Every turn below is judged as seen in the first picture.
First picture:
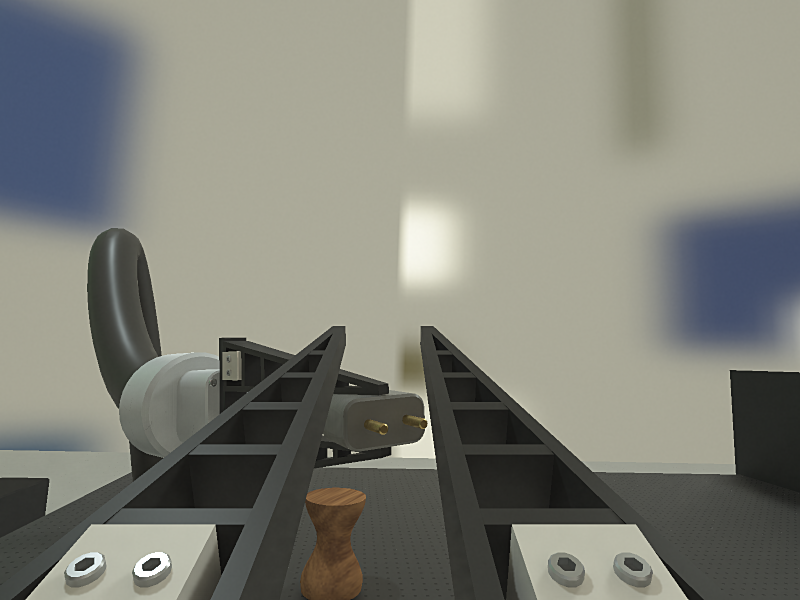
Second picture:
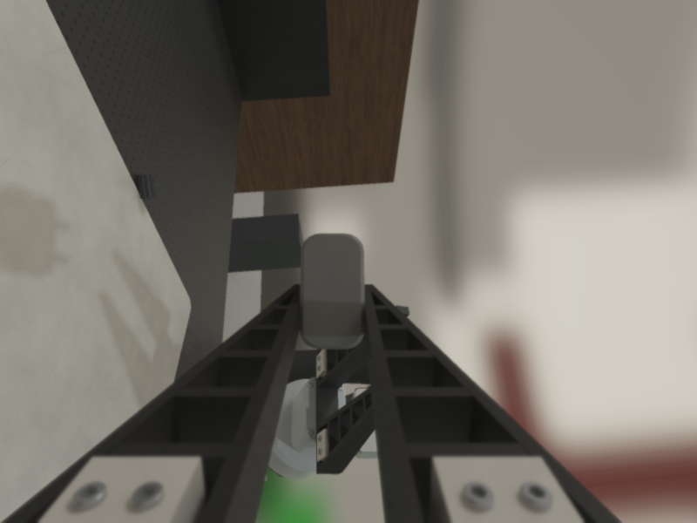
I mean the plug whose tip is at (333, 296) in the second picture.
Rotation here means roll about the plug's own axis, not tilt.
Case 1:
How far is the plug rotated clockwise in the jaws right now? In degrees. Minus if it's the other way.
0
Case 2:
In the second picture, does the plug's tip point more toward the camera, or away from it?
away
